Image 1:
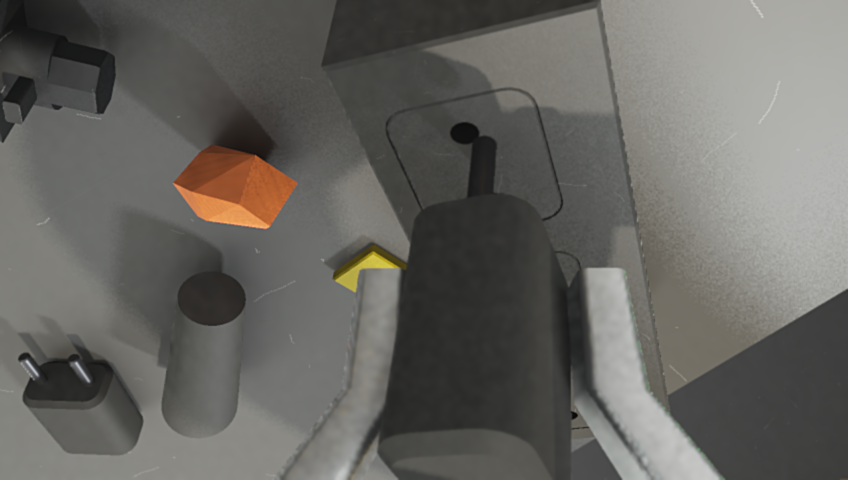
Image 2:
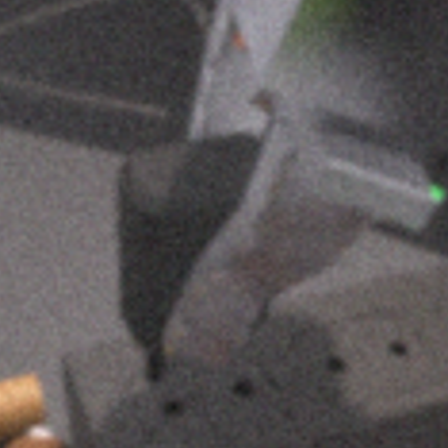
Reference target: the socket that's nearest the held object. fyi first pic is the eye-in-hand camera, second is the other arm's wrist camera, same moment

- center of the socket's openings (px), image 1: (477, 168)
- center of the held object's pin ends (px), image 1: (500, 179)
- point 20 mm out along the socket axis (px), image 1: (476, 246)
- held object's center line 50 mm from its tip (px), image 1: (483, 425)
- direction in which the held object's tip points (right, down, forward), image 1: [0.11, -0.77, 0.63]
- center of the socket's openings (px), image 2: (208, 398)
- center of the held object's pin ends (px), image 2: (190, 367)
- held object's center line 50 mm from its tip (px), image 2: (202, 207)
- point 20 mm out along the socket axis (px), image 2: (211, 340)
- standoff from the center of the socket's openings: 7.1 mm
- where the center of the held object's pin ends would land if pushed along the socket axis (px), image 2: (189, 386)
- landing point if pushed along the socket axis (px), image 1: (500, 153)

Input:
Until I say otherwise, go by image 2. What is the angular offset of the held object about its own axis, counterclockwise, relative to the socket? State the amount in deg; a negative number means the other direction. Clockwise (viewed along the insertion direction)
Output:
3.2

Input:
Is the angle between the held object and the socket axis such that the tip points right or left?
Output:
left

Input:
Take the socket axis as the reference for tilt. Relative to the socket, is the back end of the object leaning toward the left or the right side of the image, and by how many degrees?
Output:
Toward the right side, 1.8 degrees

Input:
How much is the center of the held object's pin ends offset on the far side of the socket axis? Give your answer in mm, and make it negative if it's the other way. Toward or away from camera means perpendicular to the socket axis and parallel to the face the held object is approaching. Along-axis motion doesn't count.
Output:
3.6

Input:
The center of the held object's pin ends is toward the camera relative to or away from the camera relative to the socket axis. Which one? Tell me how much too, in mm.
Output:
away, 3.6 mm

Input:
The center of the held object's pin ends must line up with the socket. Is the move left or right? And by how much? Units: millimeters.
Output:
right, 4.7 mm

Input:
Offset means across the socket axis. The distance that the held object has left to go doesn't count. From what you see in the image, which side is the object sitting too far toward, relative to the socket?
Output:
The left

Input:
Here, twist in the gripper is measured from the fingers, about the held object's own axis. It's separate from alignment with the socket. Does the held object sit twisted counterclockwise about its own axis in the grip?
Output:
yes

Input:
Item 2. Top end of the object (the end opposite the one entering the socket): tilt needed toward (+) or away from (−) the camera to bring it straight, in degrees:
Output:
-3.0°

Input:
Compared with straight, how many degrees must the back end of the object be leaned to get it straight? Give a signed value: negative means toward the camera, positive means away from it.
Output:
+3.0°
